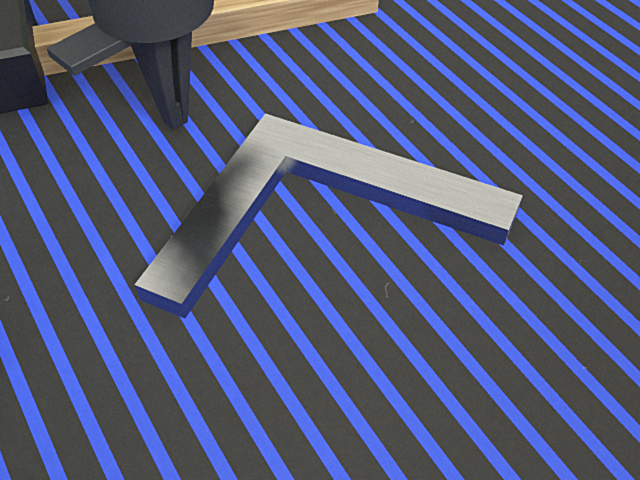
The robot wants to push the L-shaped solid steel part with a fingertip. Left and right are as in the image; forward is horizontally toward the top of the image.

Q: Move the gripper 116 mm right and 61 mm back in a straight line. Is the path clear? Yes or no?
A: No
